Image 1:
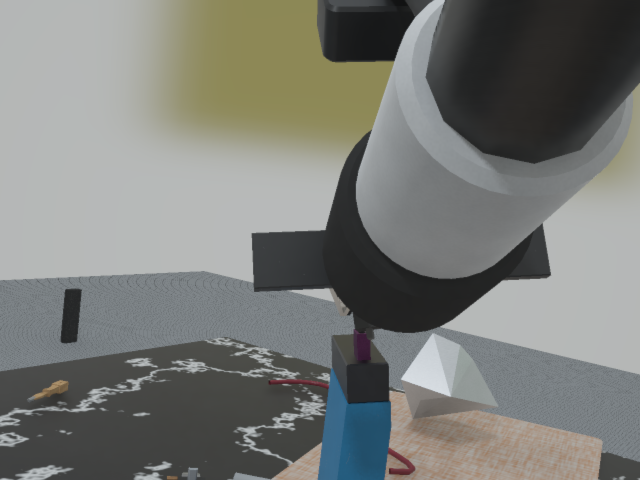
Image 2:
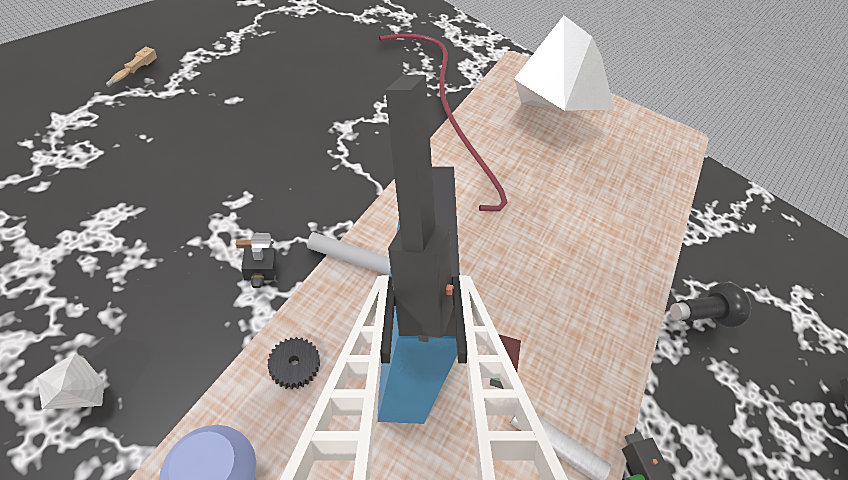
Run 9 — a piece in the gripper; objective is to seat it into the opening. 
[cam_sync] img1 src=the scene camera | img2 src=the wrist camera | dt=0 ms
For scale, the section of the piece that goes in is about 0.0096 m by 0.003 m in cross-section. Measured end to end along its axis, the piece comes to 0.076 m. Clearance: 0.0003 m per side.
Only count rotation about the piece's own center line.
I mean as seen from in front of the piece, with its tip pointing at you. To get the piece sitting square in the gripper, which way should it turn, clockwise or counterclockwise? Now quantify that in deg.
15° clockwise
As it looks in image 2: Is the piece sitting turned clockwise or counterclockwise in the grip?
Clockwise
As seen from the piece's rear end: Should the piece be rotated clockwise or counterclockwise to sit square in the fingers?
Counterclockwise
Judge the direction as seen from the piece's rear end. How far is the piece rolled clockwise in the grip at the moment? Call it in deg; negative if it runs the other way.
15
